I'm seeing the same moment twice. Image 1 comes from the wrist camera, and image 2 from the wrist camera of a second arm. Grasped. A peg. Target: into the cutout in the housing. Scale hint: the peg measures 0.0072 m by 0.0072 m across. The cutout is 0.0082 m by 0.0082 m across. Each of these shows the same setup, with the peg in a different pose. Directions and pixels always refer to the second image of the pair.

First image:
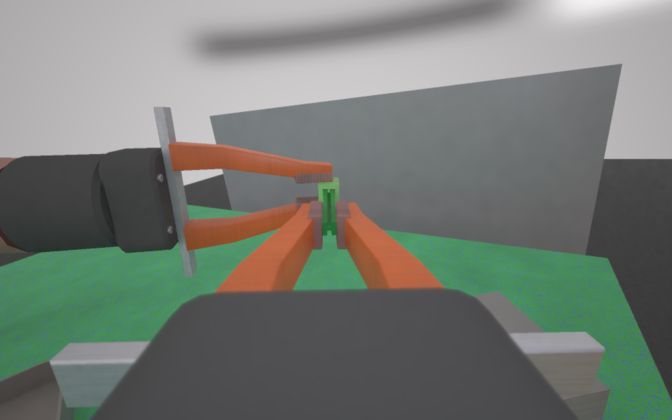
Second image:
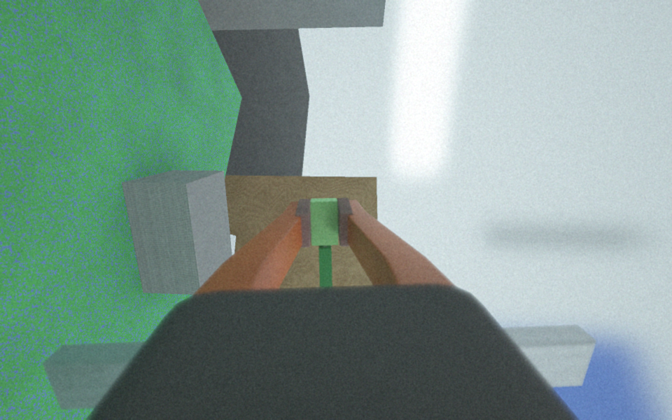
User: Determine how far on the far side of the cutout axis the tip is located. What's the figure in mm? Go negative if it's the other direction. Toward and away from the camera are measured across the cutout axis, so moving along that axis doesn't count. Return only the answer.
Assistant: 0.0

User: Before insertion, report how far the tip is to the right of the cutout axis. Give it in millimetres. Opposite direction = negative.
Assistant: 0.0

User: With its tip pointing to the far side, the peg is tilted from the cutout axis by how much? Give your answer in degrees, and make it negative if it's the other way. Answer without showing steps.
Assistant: 0

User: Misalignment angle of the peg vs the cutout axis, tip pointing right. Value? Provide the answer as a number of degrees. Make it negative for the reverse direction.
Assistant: 0

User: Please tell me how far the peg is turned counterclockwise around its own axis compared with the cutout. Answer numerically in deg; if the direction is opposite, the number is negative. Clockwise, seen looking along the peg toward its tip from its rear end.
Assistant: 0
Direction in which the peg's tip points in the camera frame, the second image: [-0.02, -0.99, -0.16]

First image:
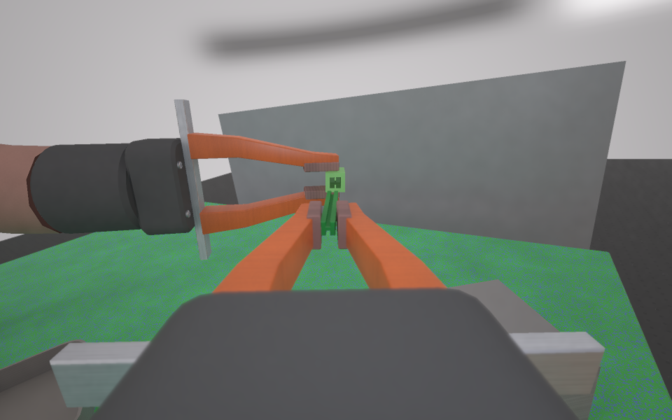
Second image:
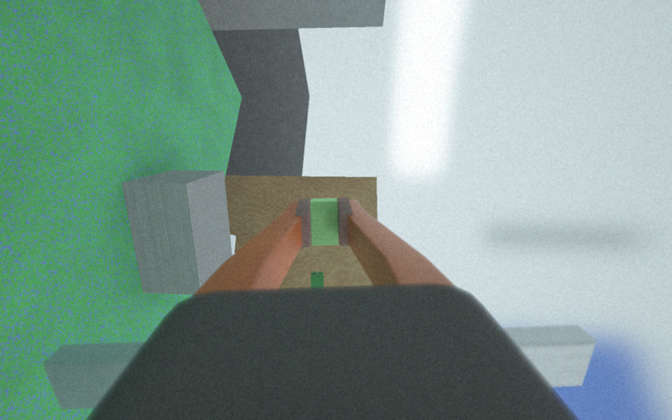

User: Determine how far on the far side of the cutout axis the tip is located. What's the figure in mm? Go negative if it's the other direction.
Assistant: -1.7

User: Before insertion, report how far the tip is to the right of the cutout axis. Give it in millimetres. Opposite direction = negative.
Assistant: -4.9

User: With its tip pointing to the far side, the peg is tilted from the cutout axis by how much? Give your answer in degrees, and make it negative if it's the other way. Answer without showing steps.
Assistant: 2

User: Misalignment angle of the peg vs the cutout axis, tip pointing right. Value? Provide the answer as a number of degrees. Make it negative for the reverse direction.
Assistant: 0

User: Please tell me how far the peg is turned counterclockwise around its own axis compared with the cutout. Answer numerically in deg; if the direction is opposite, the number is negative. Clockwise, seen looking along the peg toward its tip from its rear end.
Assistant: 0
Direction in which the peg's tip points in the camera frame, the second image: [-0.02, -0.99, -0.12]

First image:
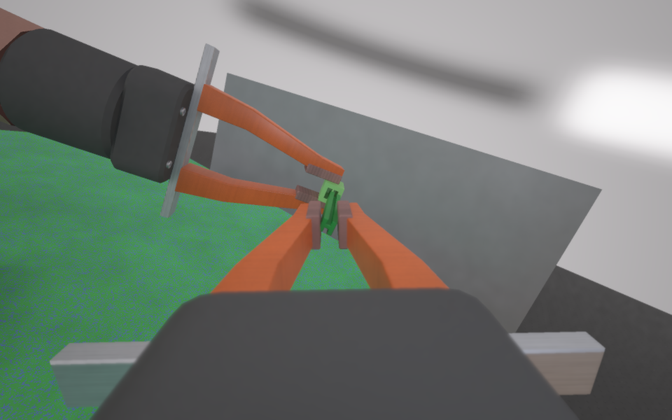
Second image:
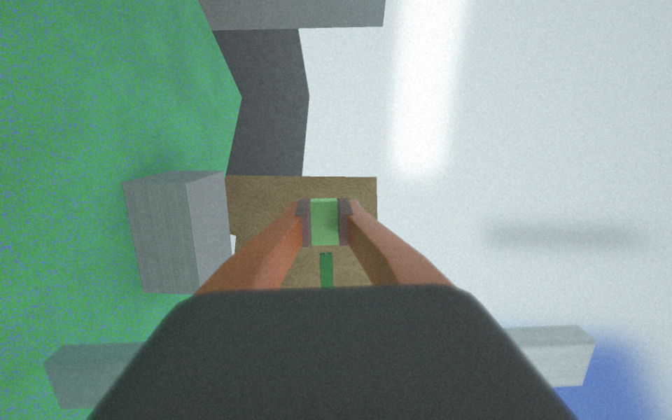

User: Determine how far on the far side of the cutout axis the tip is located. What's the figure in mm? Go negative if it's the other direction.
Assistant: 1.8

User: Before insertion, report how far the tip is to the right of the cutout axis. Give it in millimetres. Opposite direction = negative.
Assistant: 0.5

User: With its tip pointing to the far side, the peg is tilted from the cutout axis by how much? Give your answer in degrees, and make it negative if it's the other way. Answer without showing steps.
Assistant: 3

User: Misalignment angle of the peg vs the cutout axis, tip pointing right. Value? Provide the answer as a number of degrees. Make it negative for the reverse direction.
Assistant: 0

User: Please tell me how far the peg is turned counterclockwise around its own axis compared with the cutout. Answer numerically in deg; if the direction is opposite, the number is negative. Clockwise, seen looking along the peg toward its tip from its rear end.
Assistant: -3
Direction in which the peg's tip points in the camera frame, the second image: [-0.02, -0.99, -0.11]

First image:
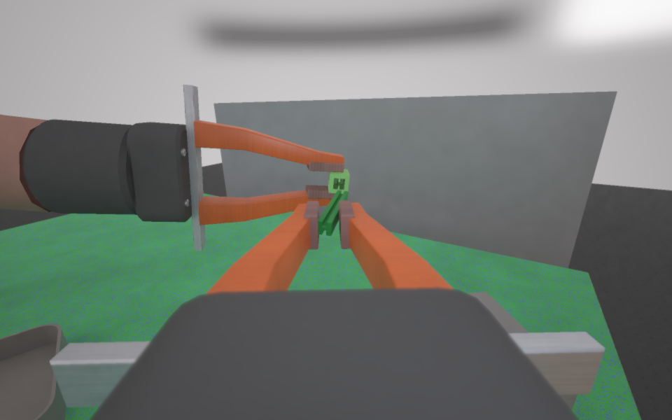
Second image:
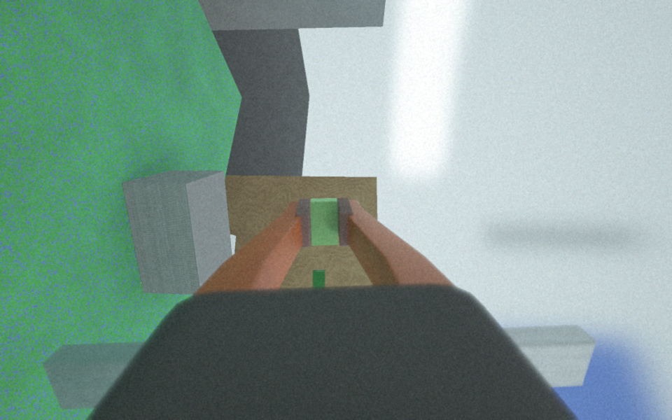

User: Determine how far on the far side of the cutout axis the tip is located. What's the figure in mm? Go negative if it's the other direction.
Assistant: 2.2

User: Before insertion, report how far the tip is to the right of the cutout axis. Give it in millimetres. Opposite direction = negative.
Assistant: -3.9

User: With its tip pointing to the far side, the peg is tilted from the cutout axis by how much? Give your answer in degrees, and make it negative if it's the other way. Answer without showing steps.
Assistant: 11

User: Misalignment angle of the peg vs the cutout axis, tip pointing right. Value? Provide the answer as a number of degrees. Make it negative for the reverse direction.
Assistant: 1

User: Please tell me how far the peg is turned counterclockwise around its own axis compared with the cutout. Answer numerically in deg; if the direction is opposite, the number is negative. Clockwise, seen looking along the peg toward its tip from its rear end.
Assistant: 1
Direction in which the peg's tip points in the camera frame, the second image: [-0.01, -1.00, 0.03]

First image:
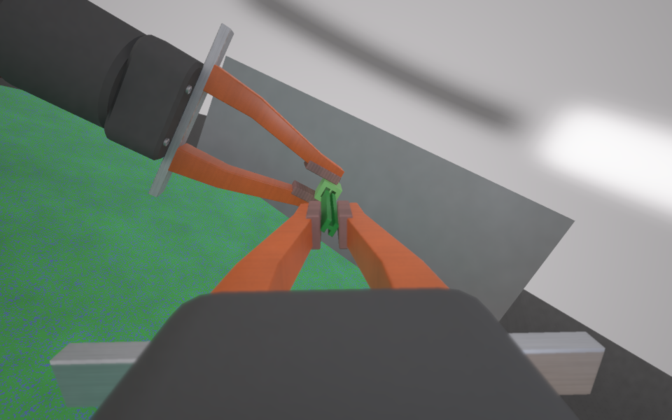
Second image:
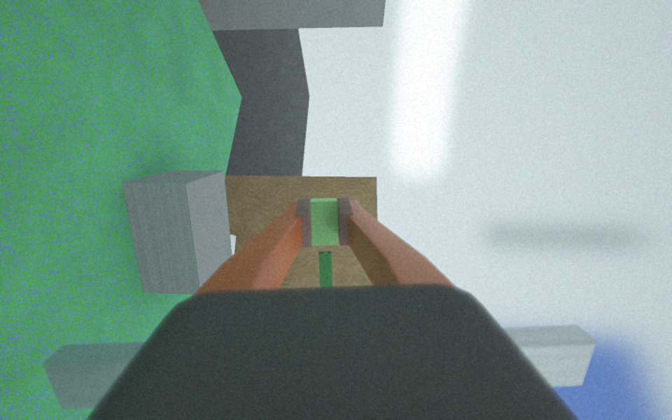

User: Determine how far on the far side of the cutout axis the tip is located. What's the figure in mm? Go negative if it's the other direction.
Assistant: -0.3

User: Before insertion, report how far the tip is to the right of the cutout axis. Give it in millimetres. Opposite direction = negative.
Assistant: 0.0

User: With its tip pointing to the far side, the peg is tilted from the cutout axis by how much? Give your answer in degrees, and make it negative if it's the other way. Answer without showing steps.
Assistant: 0

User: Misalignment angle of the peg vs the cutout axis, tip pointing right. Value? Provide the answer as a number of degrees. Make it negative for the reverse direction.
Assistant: 0

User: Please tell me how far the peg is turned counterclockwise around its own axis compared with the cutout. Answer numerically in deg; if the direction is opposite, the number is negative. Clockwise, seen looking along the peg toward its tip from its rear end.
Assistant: 0
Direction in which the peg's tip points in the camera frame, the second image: [-0.02, -0.99, -0.16]
